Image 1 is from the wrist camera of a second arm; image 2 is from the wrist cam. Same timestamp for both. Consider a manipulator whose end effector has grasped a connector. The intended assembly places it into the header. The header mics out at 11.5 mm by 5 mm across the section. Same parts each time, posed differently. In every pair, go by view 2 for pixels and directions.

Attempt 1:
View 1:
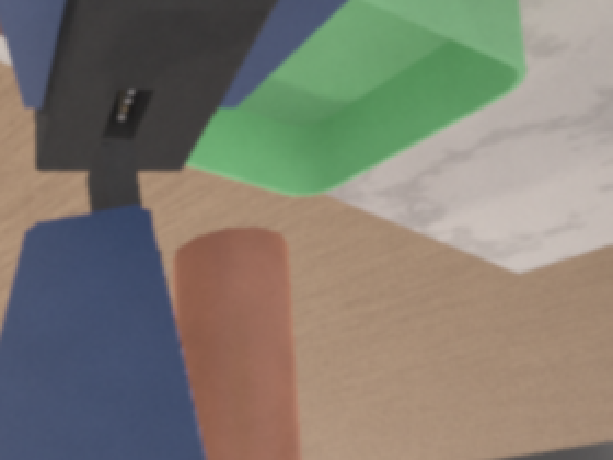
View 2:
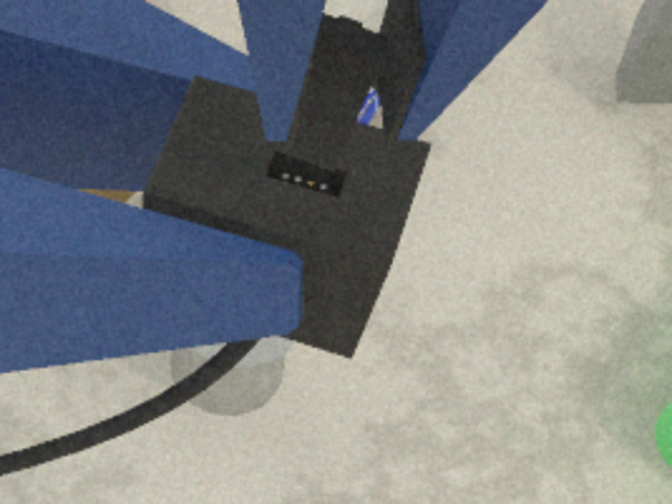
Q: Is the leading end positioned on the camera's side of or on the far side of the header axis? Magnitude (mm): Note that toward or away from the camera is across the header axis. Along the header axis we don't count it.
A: 3.1 mm to the camera's side
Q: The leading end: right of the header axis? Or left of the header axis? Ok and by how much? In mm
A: 1.7 mm left
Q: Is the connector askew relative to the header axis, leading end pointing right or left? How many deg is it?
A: 6° left
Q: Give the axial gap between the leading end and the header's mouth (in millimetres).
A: 7.6

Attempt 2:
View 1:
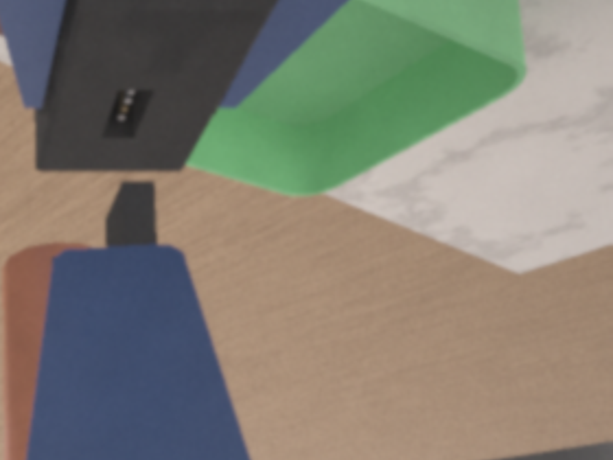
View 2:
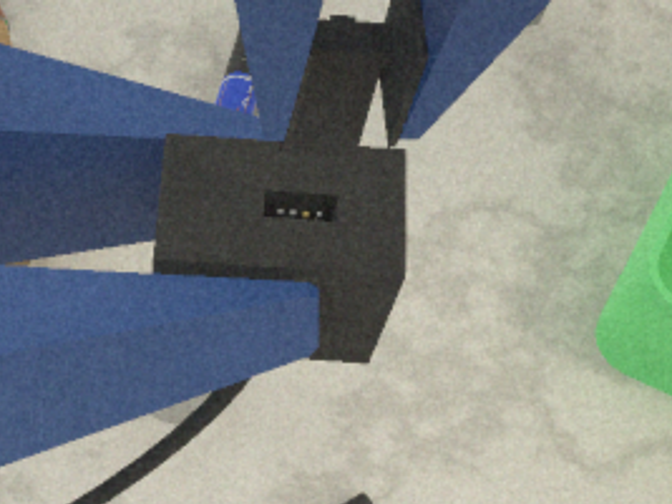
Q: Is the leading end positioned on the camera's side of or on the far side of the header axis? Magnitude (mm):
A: 0.2 mm to the camera's side
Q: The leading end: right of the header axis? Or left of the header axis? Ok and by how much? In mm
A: 0.1 mm right
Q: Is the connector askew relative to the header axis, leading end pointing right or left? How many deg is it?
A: 0°
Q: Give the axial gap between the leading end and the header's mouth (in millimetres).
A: 13.1

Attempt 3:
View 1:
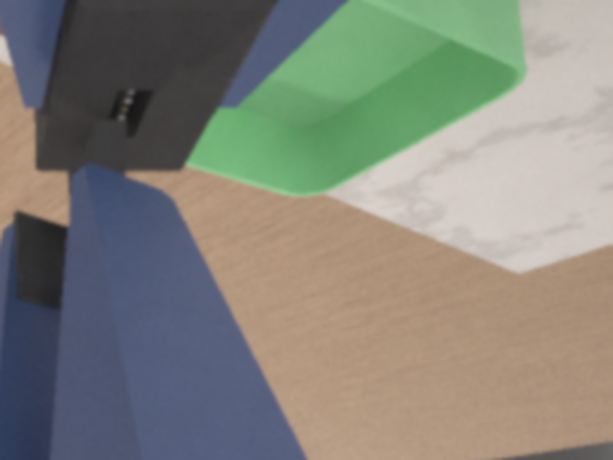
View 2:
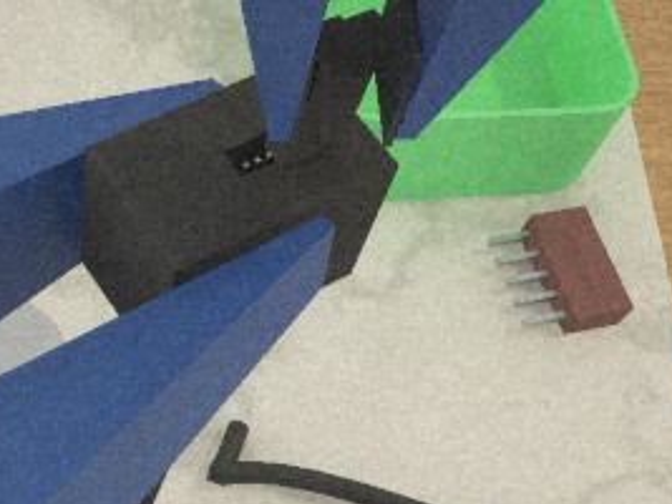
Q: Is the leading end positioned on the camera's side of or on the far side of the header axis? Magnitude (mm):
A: 1.8 mm to the far side
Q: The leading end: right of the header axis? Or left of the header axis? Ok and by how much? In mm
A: 5.0 mm right
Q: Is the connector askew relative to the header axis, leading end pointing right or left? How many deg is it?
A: 4° left
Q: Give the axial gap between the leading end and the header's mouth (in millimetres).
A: 0.6
